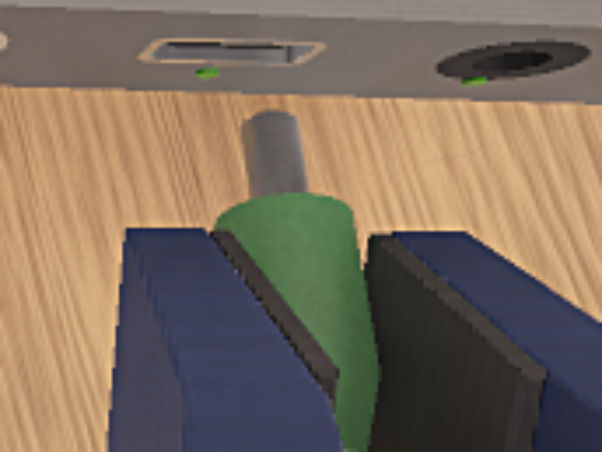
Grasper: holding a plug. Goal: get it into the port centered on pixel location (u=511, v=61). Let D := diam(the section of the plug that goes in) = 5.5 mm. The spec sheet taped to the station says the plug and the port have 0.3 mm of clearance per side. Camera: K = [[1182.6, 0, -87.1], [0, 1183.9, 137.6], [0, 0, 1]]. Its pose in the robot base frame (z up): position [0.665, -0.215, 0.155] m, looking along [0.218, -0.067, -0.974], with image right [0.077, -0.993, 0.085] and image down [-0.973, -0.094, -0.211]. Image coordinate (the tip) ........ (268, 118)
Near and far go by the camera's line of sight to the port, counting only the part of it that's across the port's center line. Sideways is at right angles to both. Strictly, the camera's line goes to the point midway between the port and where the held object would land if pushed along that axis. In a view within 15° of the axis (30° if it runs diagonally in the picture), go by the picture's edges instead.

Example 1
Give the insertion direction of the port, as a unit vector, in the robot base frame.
[1.00, 0.07, 0.00]

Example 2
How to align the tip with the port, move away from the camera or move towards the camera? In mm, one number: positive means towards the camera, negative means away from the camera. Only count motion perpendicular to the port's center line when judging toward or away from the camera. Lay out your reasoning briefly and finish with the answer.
Tip at (268, 118), port at (511, 61)
Gap along the axis ≈ 1.7 mm
Pushed straight in, it lands at (267, 101)
Its miss has a component of 20.0 px away from the camera
Scale that way ≈ 2.68 px/mm
Offset = 20.0 / 2.68 = 7.5 mm
Answer: 7.5

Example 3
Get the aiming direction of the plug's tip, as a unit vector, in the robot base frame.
[0.96, 0.02, -0.28]

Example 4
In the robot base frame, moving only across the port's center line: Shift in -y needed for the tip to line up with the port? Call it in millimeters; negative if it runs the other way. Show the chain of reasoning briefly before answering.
Move right ≈ 20.6 mm, along [0.06, -0.89, 0.45]
Move away from the camera ≈ -7.4 mm, along [0.03, -0.45, -0.89]
y: 20.6 × -0.89 + -7.4 × -0.45 = -15.0 mm
Answer: 15.0

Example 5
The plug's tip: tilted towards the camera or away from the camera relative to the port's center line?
Away

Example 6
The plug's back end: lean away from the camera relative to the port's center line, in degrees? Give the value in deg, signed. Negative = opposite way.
-16

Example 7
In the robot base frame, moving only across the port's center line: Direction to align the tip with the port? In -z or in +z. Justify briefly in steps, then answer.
Move right ≈ 20.6 mm, along [0.06, -0.89, 0.45]
Move away from the camera ≈ -7.4 mm, along [0.03, -0.45, -0.89]
z: 20.6 × 0.45 + -7.4 × -0.89 = 15.9 mm
Answer: +z

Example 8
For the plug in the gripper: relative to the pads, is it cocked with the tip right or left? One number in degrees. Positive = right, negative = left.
2
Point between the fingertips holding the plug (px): (283, 349)
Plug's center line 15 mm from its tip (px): (288, 262)
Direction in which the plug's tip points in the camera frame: [0.03, -0.88, 0.48]
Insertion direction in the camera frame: [0.01, -0.98, 0.21]
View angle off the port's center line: 76 degrees
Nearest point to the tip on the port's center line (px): (513, 80)
